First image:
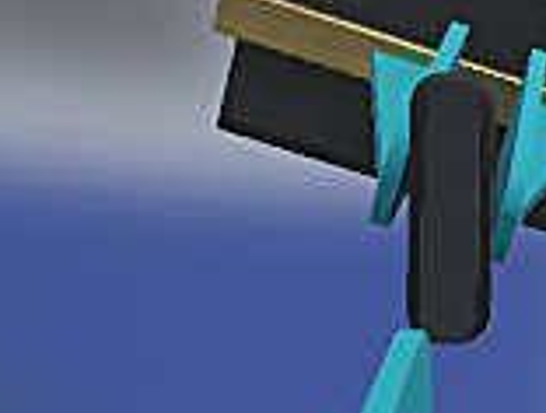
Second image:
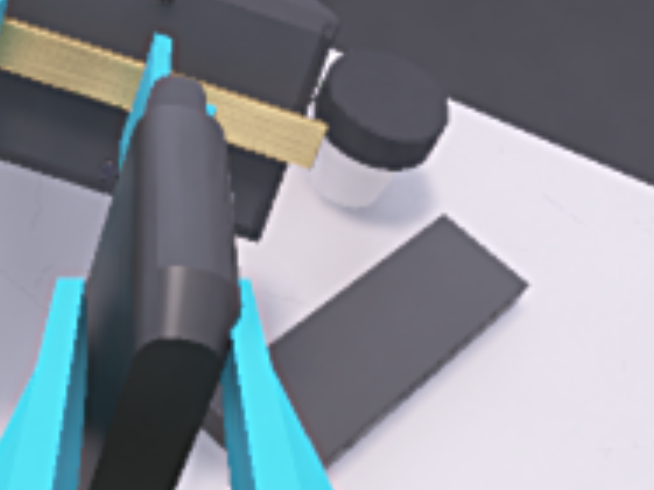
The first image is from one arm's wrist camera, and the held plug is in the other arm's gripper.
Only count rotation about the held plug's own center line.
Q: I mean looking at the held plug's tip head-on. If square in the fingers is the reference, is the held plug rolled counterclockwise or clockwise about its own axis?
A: counterclockwise
